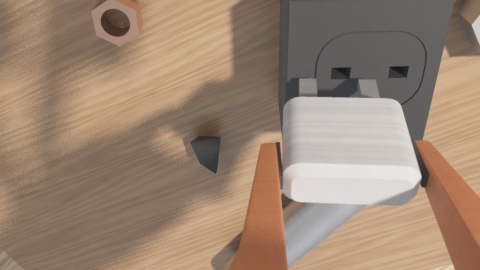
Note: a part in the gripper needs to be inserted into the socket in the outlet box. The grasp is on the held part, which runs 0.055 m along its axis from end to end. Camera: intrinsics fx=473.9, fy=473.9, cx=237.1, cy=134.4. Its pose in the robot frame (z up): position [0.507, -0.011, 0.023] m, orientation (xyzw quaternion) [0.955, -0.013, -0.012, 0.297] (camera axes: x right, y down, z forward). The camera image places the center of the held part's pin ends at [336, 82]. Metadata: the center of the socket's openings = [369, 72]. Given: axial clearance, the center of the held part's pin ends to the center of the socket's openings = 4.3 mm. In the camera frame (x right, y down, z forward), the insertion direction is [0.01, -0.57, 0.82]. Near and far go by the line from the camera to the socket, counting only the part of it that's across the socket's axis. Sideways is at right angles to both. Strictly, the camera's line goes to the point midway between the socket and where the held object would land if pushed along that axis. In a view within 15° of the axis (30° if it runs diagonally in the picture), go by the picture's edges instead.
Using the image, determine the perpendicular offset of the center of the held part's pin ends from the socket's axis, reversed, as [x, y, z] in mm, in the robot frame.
[13.1, 1.6, 0.0]
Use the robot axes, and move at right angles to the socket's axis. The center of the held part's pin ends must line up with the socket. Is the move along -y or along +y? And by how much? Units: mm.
+y, 2 mm
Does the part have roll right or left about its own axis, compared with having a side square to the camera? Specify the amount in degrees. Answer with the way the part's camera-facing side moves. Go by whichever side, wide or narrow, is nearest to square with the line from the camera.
Right, 12°
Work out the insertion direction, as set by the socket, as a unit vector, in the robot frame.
[0.00, 0.00, -1.00]
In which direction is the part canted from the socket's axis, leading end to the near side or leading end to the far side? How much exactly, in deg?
Near side, 5°
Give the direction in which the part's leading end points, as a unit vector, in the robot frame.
[0.07, 0.12, -0.99]
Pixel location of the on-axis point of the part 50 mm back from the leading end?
[349, 178]
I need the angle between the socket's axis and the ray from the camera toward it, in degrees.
30°
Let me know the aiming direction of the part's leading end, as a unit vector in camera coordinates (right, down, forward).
[0.08, -0.66, 0.75]
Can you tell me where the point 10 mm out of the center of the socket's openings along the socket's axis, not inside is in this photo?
[375, 85]
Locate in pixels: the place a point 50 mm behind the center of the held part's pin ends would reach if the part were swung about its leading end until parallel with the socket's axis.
[363, 163]
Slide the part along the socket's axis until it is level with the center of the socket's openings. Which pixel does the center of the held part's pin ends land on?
[334, 77]
